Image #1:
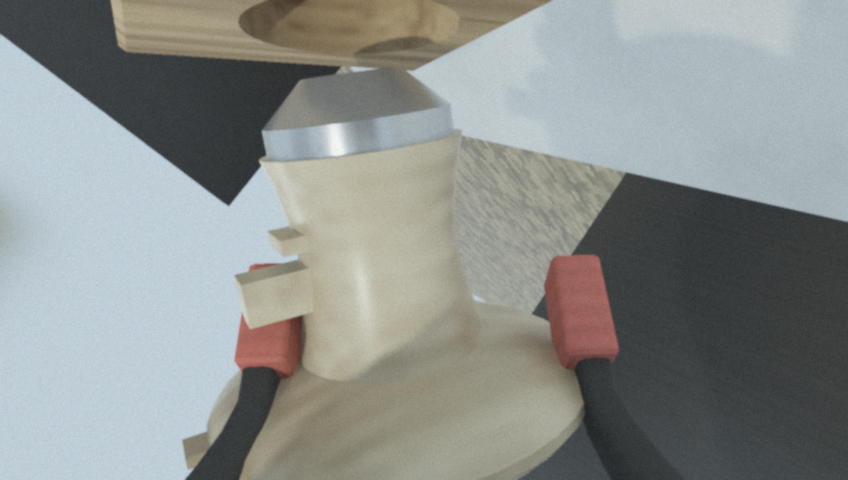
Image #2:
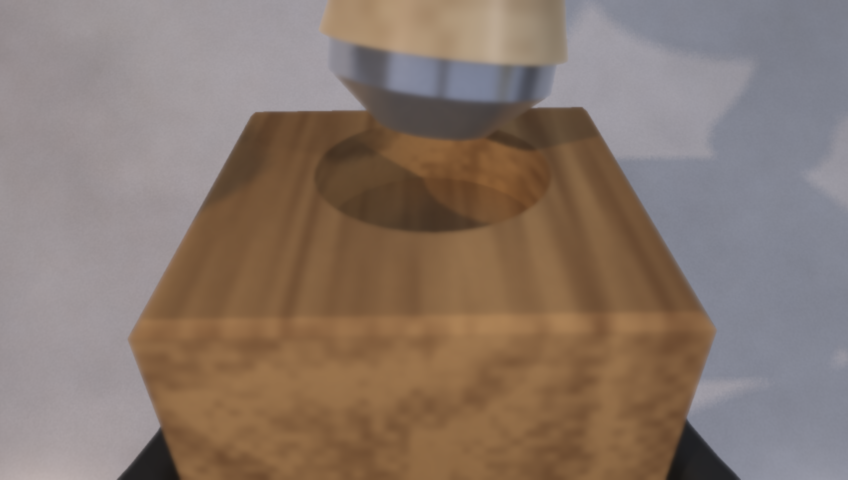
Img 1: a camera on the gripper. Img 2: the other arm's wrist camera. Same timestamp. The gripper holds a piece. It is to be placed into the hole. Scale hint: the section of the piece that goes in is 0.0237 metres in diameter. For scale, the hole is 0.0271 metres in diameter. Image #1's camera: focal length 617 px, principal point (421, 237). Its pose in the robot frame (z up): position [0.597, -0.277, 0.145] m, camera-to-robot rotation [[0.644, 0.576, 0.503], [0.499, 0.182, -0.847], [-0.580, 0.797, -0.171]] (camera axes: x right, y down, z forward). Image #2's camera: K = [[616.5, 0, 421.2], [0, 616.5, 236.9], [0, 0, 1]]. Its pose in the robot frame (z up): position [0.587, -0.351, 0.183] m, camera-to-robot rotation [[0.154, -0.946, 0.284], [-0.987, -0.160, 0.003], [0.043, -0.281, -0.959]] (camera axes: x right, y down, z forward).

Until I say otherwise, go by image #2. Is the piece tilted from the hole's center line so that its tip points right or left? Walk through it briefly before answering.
Tip at (433, 124)
10 mm back along its center line: (445, 29)
If it were straight, that would be at (433, 31)
The difference has a component of 11.9 px right
At about 9.8 px/mm, that's 11.9 / 9.8 = 1.2 mm
Its tail end leans asin(1.2 / 10) = 7° that way, so its tip points left
So: Left

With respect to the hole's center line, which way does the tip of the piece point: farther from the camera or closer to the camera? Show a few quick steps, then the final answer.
If it were straight, the piece would be seen about 66° from end-on
It's seen about 77° from end-on
Its tail end leans 77 - 66 = 11° farther from the camera, so its tip points closer to the camera
So: Closer

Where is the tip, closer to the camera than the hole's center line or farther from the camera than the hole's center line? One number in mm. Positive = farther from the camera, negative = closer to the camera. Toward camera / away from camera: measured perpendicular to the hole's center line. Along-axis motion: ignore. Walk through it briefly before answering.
Image #2: tip at (433, 124), hole at (432, 167)
Image #1: tip at (350, 73), hole at (352, 27)
Let g be the gap along the axis, d the offset away from image #2's camera, and s the offset to the right in image #2
s ≈ 0.2 mm
In image #2 it looks 4.8 mm out along the axis: 0.89 g + 0.46 d = 4.8
In image #1 it looks -0.4 mm across the axis (right is positive): 0.94 d - 0.34 s = -0.4
Solving: g = 5.6 mm, d = -0.4 mm
So: -0.4

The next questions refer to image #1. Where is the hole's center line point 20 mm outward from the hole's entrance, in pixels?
(357, 190)

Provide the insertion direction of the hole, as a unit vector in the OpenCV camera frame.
[-0.03, -1.00, -0.06]

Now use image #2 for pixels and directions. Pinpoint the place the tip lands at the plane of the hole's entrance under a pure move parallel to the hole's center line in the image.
(433, 169)

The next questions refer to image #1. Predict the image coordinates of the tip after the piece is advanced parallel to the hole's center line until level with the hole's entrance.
(349, 27)

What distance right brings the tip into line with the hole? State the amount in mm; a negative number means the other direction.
0.4
